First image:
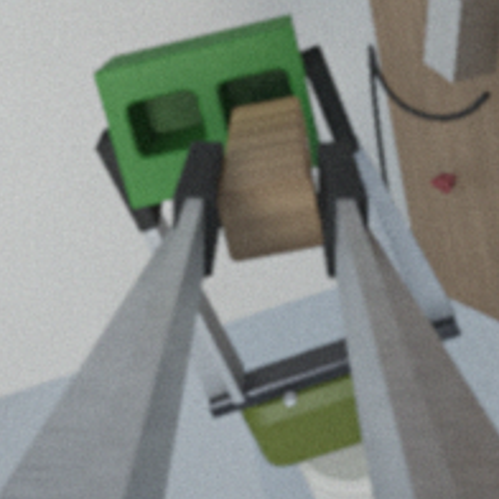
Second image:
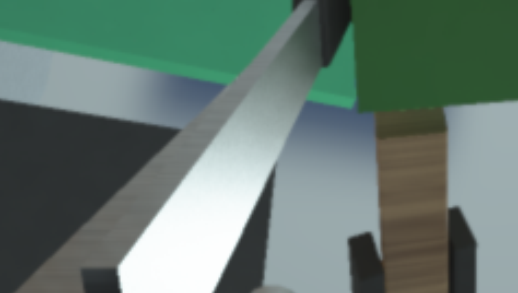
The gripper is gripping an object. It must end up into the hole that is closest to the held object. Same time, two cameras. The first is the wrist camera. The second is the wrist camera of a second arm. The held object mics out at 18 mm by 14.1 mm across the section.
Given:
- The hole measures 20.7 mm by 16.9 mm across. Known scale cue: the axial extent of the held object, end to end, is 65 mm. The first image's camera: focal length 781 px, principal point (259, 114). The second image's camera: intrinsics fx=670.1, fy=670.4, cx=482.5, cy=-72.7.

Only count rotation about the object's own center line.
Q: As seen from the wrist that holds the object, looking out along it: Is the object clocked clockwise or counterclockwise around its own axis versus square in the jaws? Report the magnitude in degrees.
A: counterclockwise, 11.8 deg

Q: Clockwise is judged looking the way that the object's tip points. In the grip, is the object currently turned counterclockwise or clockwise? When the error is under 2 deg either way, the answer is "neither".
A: counterclockwise

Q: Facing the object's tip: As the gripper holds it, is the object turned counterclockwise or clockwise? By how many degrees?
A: clockwise, 11.8 deg

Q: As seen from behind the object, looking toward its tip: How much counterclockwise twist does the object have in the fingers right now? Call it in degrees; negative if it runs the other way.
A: 11.8
